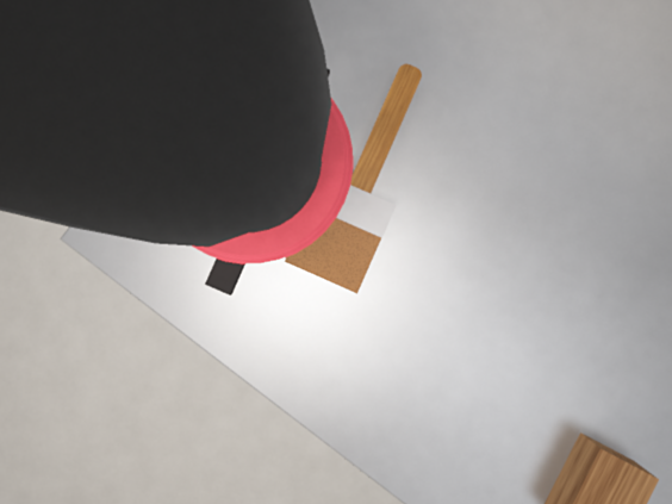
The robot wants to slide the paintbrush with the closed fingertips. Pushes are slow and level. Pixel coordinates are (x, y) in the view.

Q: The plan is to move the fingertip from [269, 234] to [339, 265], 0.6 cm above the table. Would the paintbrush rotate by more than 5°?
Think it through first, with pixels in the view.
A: In the view, it goes mostly right.
The center of mass is at [355, 197].
The push's line passes below the center of mass.
Pushing right, below the center of mass, turns it counterclockwise.
Answer: Yes.
